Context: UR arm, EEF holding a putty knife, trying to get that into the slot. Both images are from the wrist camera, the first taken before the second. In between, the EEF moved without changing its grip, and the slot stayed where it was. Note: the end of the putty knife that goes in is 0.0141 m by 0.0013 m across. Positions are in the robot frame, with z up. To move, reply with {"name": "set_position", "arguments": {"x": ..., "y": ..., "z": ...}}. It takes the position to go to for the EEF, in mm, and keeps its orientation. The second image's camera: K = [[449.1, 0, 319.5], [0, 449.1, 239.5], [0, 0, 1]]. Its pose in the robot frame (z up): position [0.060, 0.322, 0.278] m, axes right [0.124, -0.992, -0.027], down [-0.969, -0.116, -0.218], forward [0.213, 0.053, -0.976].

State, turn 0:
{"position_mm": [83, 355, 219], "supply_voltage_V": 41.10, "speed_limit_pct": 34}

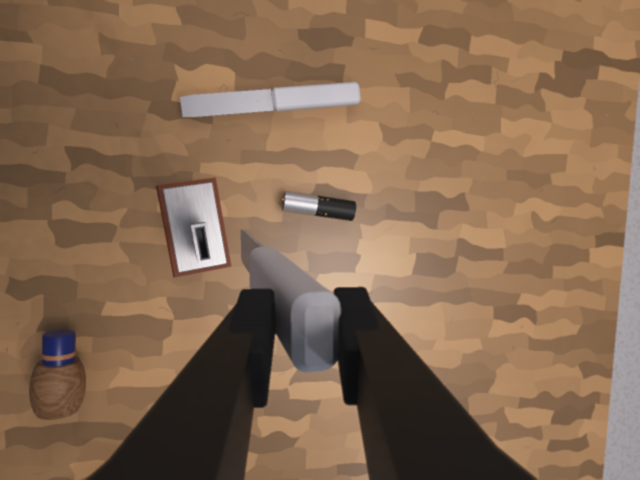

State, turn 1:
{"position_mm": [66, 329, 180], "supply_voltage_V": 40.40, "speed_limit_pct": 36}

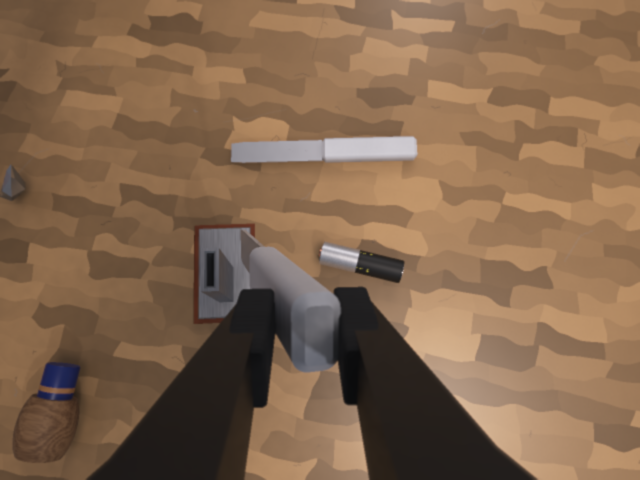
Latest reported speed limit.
36%
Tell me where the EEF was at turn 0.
[83, 355, 219]
